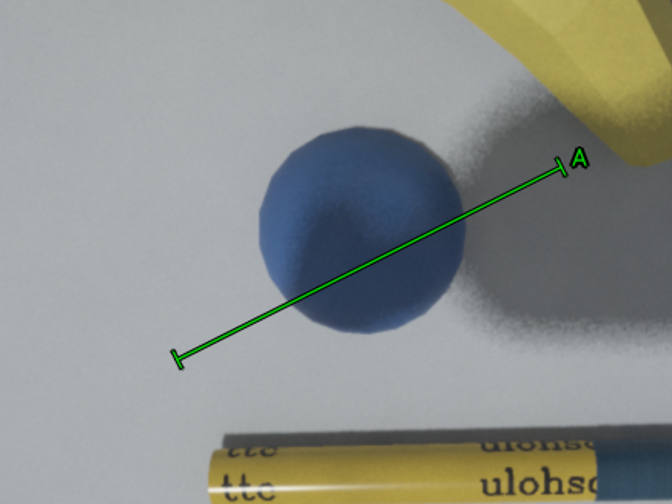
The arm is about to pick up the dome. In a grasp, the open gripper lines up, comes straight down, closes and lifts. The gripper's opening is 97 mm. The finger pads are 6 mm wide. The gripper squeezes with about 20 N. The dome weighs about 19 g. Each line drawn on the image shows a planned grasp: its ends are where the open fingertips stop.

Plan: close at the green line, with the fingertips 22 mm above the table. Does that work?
No
